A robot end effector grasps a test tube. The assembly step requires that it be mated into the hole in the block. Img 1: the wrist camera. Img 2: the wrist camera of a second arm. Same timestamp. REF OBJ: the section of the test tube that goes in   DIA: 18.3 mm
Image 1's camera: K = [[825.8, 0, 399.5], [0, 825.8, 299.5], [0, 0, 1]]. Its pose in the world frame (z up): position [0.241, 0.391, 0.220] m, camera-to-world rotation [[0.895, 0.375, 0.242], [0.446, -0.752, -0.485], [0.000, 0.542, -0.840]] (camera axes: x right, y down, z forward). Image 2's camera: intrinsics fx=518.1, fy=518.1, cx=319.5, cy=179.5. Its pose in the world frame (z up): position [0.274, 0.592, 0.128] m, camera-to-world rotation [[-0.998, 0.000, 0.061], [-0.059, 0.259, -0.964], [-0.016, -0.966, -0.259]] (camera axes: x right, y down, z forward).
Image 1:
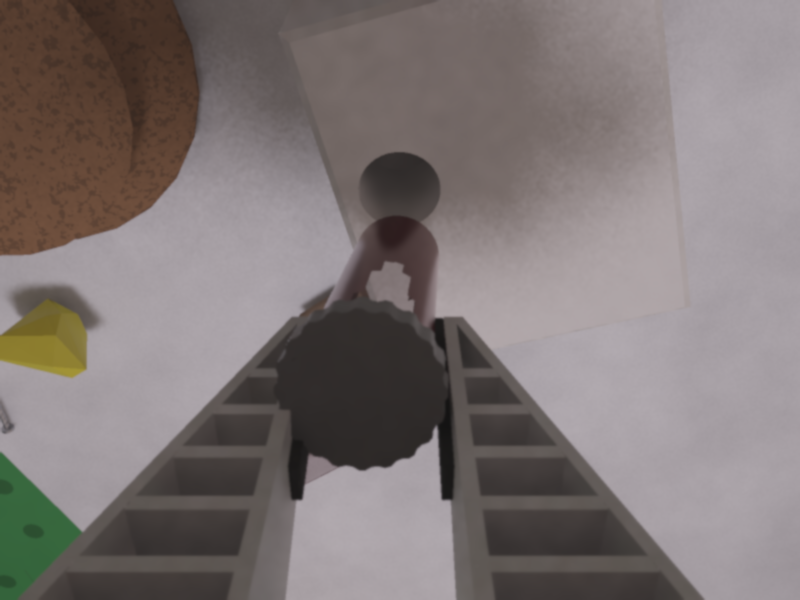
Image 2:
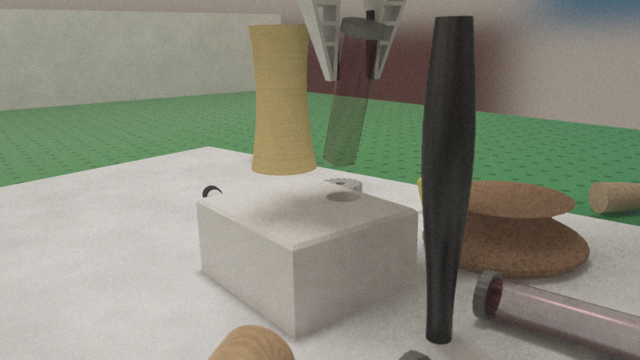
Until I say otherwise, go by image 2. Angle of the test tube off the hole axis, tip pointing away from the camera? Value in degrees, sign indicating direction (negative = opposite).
13
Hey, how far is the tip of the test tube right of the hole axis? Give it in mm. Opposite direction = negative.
-2
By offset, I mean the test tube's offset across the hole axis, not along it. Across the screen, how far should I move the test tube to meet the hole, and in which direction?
2 mm to the right
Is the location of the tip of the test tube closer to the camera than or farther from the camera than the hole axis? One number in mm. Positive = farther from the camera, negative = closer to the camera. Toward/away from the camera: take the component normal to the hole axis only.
6
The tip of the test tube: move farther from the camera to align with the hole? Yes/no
no
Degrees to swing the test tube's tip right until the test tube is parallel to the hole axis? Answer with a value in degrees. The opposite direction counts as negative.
10
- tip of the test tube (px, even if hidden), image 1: (397, 256)
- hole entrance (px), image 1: (399, 190)
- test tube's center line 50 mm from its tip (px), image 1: (377, 329)
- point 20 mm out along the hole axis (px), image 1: (399, 230)
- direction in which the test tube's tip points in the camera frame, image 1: [0.06, -0.29, 0.96]
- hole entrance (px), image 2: (343, 196)
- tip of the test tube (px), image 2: (338, 160)
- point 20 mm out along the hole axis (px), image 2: (343, 161)
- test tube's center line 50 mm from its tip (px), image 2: (355, 73)
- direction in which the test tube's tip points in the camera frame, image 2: [-0.15, 0.87, 0.47]
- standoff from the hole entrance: 20 mm
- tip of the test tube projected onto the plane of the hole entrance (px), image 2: (339, 193)
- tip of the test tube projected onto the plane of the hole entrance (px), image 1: (397, 215)
